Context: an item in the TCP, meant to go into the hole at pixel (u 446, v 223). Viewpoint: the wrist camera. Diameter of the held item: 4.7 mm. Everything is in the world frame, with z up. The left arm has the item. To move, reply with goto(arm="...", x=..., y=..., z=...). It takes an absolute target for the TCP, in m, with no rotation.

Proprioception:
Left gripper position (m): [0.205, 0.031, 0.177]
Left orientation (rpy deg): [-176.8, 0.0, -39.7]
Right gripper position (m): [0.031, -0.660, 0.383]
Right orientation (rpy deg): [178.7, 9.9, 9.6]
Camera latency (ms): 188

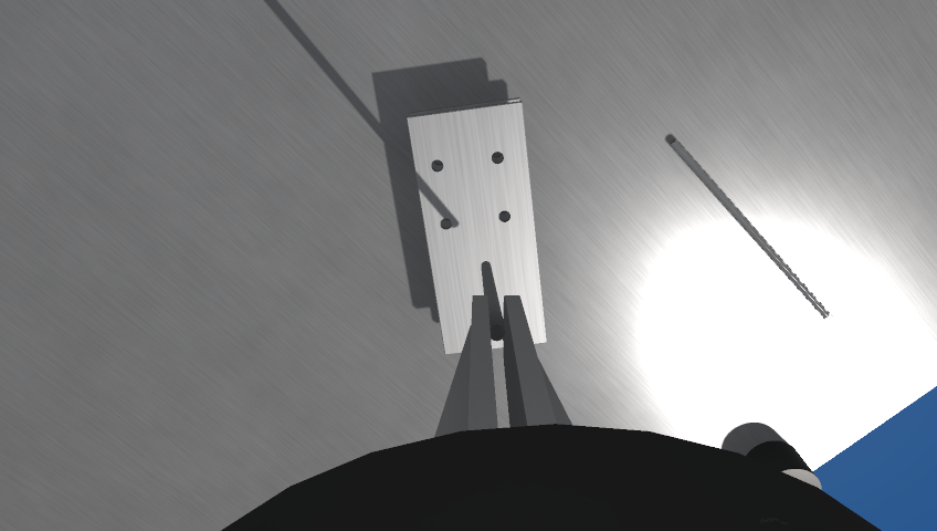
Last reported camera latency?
188 ms

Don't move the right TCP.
goto(arm="right", x=0.031, y=-0.660, z=0.383)
